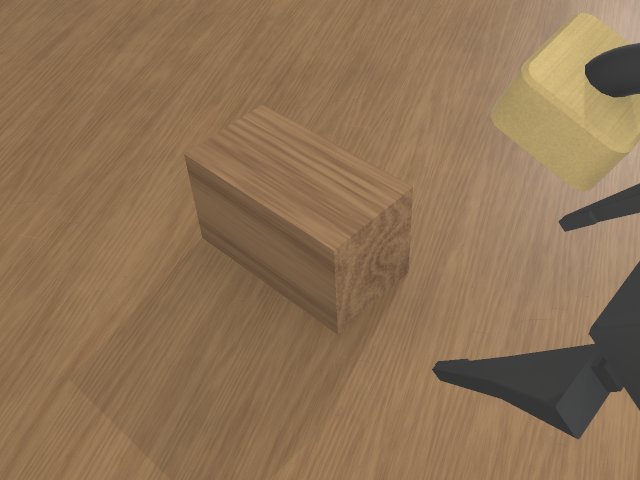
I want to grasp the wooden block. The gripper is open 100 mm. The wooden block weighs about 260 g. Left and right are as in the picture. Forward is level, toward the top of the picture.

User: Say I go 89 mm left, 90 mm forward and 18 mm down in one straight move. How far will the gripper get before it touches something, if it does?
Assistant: All the way
